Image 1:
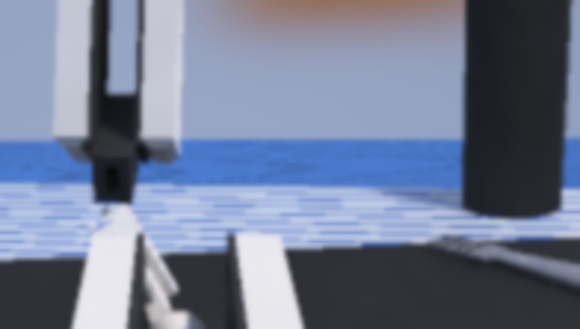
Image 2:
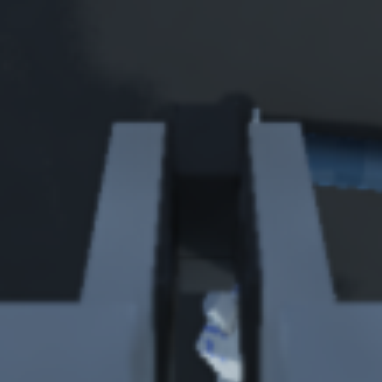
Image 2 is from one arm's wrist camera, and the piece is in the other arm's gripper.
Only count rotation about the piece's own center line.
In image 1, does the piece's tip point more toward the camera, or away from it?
Away

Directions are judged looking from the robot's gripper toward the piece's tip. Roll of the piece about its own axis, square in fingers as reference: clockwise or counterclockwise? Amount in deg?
Counterclockwise, 25°

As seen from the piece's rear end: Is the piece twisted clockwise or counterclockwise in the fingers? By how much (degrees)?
Counterclockwise, 25°
